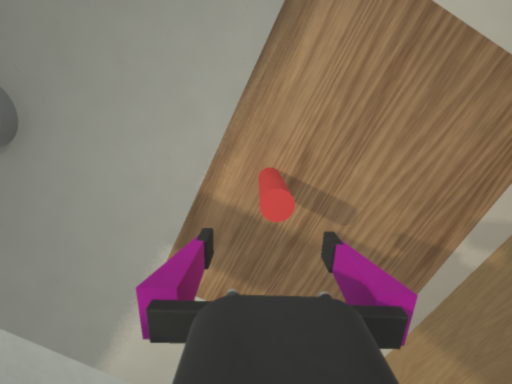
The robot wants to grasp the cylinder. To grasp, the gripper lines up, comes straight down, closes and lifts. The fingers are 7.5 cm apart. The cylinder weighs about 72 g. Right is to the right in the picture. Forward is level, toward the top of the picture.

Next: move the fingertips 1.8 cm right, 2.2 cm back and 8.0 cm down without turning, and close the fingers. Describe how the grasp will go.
The fingers miss it, and close on air.

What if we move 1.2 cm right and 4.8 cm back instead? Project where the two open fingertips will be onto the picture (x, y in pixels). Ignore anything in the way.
(232, 299) and (332, 302)

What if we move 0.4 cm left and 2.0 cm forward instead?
(206, 213) and (319, 216)

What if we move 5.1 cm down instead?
(224, 214) and (306, 216)

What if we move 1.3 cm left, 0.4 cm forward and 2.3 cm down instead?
(202, 222) and (297, 225)

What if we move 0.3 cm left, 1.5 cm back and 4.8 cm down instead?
(221, 230) and (302, 232)

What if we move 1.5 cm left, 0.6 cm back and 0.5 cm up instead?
(190, 252) and (301, 255)

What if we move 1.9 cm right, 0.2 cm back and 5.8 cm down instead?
(245, 213) and (324, 215)

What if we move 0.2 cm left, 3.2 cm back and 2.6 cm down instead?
(218, 260) and (307, 263)
